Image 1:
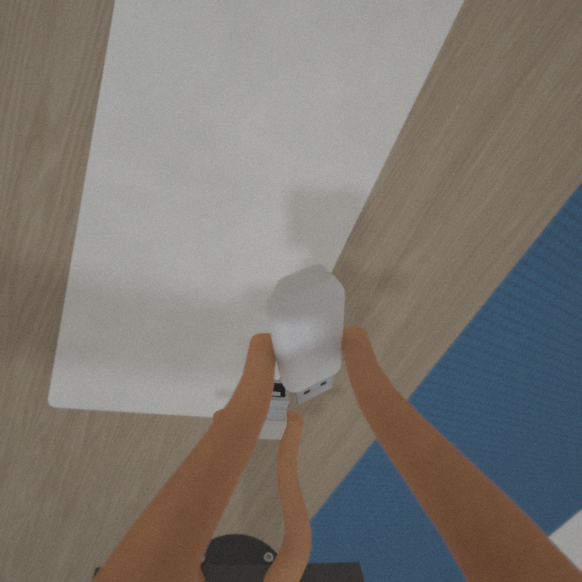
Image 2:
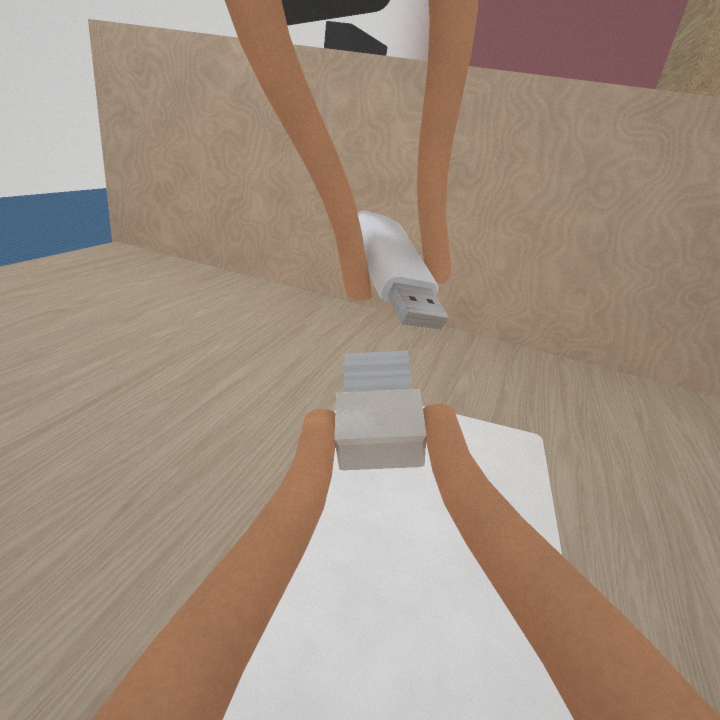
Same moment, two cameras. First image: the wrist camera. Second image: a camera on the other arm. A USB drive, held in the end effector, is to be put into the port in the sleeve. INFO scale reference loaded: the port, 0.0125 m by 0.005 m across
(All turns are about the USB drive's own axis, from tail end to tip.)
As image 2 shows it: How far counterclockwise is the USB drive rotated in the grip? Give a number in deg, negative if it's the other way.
-24.8
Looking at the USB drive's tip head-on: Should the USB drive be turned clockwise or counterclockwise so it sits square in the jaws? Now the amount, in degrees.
counterclockwise, 24.8 degrees
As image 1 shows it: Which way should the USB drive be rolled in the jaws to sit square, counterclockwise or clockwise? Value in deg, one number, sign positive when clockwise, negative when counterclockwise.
24.8
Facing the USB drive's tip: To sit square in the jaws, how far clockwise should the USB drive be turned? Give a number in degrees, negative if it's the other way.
-24.8
